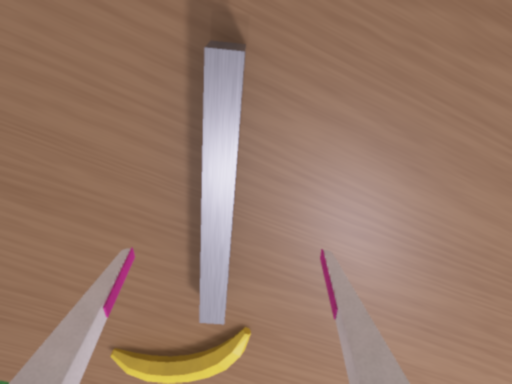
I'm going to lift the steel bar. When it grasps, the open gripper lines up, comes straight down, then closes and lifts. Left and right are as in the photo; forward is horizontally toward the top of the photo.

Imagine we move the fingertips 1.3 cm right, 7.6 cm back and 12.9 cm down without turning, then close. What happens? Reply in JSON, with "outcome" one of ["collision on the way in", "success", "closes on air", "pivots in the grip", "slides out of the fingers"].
{"outcome": "collision on the way in"}

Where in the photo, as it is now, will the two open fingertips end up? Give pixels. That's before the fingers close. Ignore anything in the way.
(217, 218) and (302, 219)

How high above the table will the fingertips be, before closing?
1.2 cm

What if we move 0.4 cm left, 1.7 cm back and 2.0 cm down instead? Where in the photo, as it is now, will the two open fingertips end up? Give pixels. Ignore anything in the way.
(145, 251) and (300, 252)
